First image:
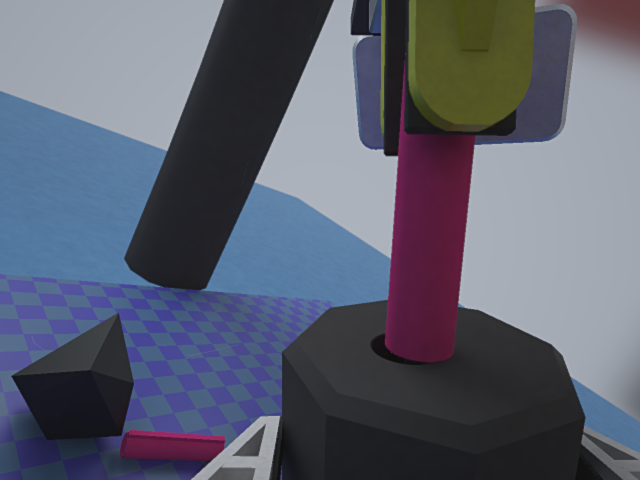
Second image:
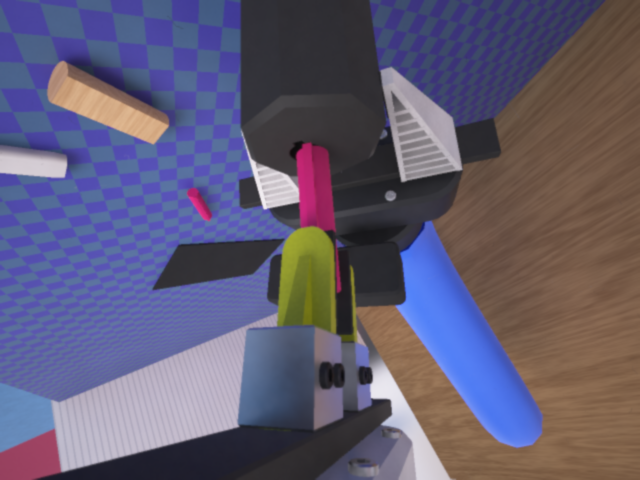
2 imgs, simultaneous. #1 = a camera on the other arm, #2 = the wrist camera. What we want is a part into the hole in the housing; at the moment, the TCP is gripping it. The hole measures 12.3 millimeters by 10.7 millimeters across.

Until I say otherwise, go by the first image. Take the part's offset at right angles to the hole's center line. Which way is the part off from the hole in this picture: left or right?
right
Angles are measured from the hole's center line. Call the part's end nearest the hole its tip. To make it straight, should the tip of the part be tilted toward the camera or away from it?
The tip should be tilted 2° away from the camera.
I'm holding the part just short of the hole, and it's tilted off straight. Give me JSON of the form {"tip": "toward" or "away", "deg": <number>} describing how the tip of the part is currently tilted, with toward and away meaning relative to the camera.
{"tip": "toward", "deg": 2}
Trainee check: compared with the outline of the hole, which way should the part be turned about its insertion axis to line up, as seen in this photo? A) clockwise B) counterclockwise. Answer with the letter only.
B
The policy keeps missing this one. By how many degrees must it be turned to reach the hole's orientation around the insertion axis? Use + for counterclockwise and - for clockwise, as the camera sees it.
6°
